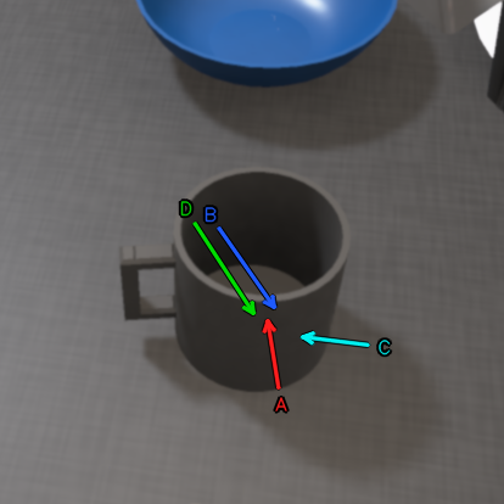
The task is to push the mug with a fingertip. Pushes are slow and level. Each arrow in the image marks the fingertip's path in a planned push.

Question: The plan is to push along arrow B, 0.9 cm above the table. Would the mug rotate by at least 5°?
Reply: Yes.
